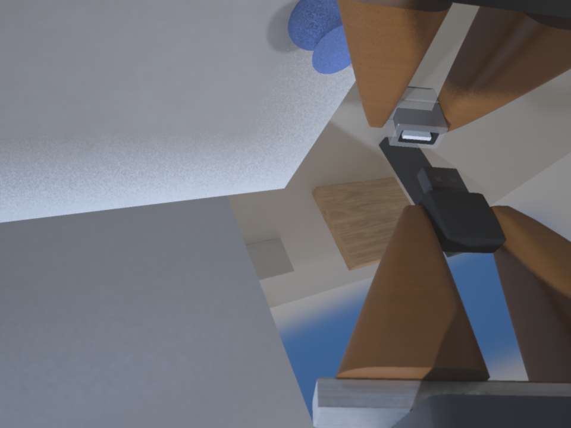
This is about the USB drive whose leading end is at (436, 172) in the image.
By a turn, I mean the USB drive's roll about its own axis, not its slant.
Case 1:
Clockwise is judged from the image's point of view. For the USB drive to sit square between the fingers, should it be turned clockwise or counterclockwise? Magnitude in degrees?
counterclockwise, 10°

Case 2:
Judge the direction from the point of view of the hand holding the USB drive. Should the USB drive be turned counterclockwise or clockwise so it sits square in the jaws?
counterclockwise

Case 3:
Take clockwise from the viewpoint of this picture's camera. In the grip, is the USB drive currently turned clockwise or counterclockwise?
clockwise

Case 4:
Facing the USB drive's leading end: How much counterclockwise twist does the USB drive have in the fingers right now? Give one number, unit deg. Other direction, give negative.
+10
